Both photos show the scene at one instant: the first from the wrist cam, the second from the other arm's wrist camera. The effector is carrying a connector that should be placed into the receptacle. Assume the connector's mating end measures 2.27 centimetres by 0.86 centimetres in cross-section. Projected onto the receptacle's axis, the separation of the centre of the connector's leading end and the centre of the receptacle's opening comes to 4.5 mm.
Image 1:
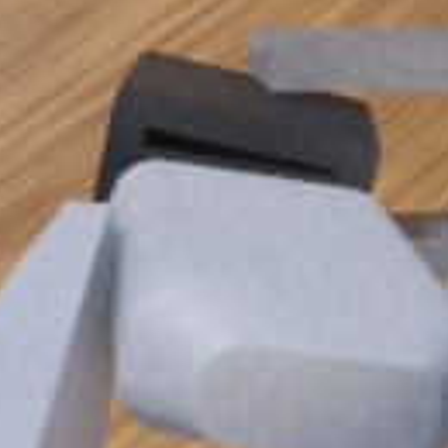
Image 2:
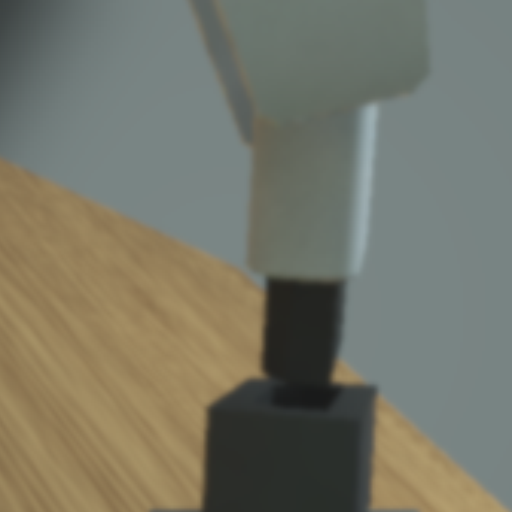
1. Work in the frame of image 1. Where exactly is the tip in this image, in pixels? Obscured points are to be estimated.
(233, 196)
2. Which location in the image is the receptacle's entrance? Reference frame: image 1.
(234, 186)
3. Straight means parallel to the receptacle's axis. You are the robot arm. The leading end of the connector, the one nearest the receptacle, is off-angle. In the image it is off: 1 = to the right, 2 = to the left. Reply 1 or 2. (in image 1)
2
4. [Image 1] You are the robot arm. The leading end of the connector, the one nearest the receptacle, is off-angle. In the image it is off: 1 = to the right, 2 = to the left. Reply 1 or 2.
2
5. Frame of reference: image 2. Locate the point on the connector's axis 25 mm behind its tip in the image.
(316, 158)
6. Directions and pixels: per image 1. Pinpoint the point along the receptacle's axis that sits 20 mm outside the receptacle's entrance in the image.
(225, 240)
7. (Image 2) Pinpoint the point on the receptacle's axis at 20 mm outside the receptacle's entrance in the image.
(308, 235)
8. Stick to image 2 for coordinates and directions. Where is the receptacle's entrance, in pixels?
(299, 395)
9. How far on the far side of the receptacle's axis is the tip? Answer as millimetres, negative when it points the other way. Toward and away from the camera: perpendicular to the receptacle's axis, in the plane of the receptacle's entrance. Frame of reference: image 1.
-0.1
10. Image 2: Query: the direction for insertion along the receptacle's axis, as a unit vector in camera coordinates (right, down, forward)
[-0.05, 1.00, 0.07]
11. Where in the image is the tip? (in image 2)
(302, 359)
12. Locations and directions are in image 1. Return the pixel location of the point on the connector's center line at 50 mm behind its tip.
(310, 381)
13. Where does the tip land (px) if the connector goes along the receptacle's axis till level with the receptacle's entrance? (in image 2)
(300, 395)
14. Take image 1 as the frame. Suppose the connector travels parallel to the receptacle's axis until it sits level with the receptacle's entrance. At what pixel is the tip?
(235, 185)
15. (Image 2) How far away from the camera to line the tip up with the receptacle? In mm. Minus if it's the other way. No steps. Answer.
0.2
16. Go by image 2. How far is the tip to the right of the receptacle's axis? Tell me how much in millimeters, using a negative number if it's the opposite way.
0.1
